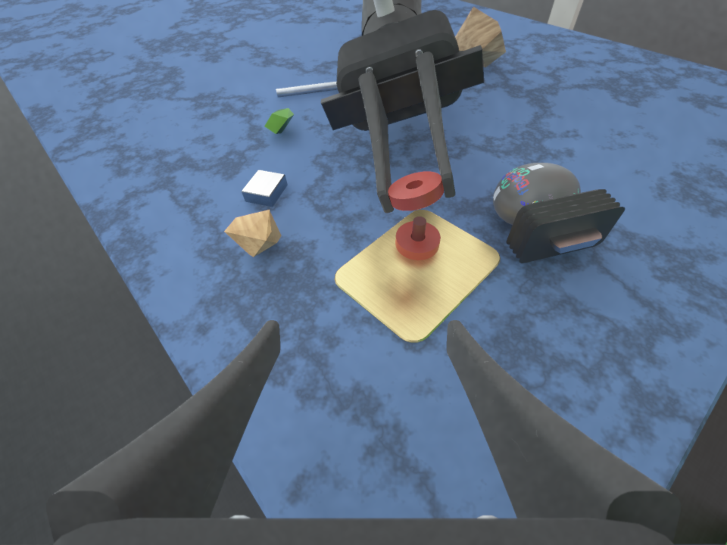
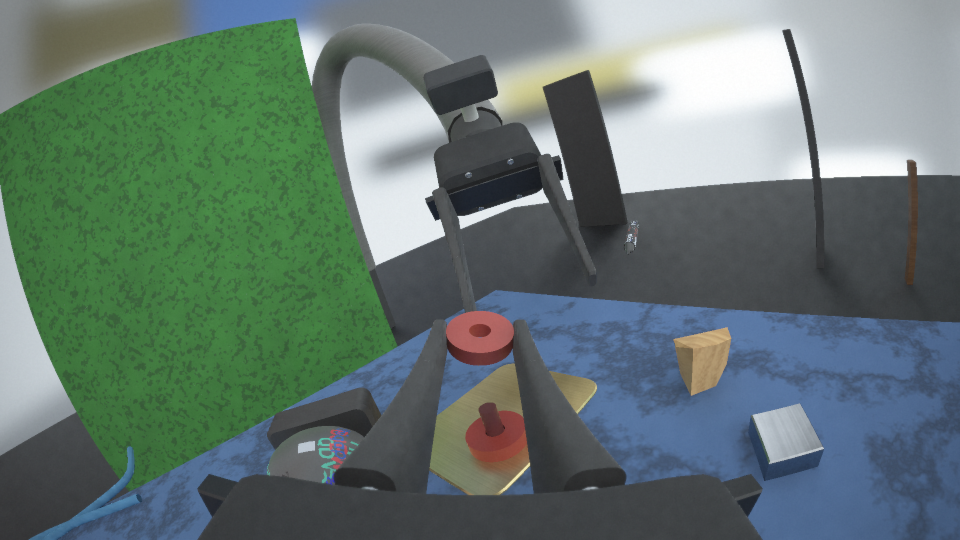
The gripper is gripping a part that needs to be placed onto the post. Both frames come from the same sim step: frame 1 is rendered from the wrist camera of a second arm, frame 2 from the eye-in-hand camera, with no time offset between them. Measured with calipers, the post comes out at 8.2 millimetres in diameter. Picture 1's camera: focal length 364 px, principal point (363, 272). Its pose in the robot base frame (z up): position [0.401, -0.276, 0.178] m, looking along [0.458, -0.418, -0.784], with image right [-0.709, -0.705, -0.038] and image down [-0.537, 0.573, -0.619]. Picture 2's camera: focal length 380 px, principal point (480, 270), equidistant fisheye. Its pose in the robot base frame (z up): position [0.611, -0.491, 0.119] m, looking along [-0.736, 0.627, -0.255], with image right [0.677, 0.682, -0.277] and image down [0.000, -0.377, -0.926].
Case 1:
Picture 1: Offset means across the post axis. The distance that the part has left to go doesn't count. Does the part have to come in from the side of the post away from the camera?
No
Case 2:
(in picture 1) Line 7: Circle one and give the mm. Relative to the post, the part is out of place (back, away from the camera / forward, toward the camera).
Forward, toward the camera, 10.1 mm
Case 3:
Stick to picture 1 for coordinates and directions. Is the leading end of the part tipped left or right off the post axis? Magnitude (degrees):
18° right
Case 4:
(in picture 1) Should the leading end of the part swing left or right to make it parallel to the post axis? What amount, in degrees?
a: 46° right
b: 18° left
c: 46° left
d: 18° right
b
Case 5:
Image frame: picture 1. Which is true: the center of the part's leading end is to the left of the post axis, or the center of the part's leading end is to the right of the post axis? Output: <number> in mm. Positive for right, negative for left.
-2.9
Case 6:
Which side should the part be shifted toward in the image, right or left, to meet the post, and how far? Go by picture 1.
Right, 2.9 mm
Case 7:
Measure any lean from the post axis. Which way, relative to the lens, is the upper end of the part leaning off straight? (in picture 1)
Away from the lens
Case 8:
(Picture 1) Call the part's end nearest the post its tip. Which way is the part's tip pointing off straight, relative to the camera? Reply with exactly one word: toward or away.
toward
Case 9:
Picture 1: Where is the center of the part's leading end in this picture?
(417, 196)
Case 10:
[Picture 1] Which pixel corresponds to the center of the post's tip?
(419, 220)
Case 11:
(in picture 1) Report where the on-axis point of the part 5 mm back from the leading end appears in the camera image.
(415, 188)
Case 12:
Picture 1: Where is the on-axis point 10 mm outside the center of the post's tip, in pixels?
(421, 208)
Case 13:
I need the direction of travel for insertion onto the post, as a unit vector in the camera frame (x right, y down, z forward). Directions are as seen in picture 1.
[0.04, 0.62, 0.78]
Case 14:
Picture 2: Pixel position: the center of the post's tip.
(487, 407)
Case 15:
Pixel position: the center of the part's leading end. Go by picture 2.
(479, 343)
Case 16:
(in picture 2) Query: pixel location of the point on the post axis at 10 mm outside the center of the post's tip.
(480, 390)
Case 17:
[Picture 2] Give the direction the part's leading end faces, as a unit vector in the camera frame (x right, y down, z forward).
[0.00, 0.87, 0.48]
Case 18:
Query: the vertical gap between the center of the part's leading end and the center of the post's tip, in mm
27.1
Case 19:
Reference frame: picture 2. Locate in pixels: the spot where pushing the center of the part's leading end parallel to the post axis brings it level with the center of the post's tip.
(496, 393)
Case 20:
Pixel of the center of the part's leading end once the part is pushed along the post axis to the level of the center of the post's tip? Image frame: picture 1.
(413, 232)
